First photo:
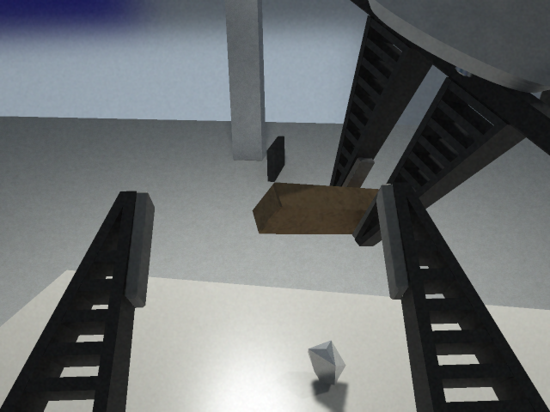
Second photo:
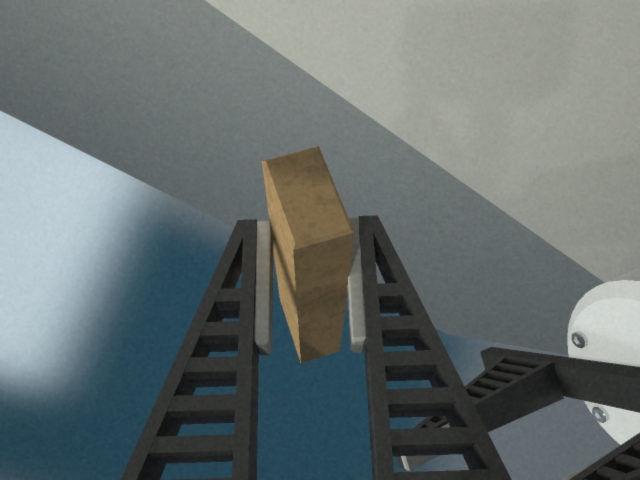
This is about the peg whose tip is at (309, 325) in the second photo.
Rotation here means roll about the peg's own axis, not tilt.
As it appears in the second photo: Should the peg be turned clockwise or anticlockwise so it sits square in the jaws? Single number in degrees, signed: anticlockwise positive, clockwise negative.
-17
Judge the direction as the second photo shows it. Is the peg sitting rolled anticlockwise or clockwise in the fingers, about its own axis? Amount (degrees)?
17 deg anticlockwise
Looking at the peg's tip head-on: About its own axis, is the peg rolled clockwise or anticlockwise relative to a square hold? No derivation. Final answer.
Clockwise
